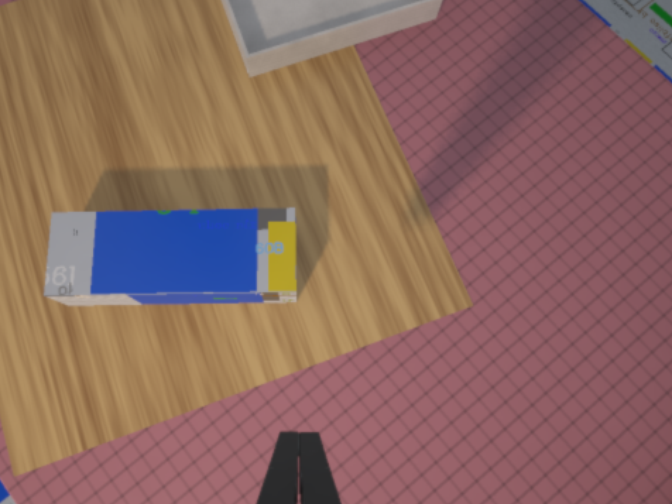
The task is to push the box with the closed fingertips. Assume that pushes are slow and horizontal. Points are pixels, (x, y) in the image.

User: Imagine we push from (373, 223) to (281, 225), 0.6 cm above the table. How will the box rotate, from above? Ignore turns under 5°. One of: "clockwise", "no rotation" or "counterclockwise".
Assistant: no rotation
